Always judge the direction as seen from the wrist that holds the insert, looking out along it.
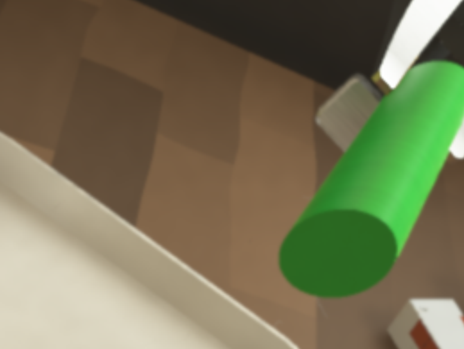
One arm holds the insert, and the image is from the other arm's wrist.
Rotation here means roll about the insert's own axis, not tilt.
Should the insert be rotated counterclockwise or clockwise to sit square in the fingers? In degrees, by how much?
17 deg clockwise
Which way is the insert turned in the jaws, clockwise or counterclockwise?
counterclockwise
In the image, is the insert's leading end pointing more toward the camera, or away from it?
toward
